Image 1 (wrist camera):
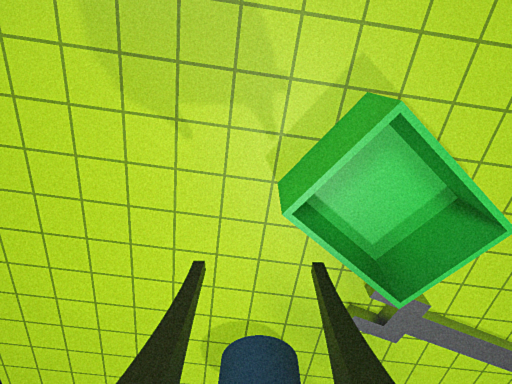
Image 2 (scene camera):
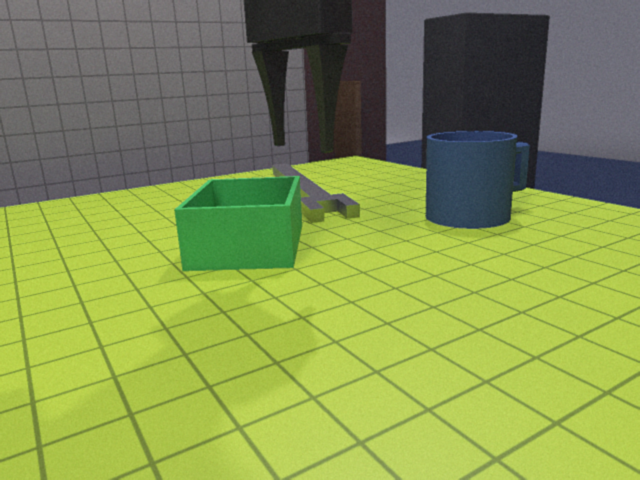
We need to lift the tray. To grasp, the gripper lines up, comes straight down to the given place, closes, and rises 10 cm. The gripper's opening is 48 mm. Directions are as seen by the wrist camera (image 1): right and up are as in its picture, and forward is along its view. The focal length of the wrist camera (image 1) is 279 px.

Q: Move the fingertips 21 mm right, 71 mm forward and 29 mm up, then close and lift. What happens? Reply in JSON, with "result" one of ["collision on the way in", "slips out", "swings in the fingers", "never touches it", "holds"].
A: {"result": "holds"}

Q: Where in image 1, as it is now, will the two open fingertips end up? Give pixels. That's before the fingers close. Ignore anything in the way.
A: (252, 198) and (320, 198)

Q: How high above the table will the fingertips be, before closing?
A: 13 mm

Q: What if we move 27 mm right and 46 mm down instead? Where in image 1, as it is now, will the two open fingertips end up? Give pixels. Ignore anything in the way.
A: (265, 365) and (371, 367)

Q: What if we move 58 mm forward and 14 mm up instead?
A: (221, 220) and (294, 221)

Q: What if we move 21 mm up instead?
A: (205, 218) and (311, 220)

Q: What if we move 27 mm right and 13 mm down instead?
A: (265, 294) and (371, 295)

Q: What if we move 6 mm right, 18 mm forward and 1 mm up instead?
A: (222, 253) and (315, 254)

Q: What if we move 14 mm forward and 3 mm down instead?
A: (210, 264) and (306, 265)

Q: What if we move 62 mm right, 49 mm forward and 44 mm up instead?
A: (317, 175) and (394, 176)
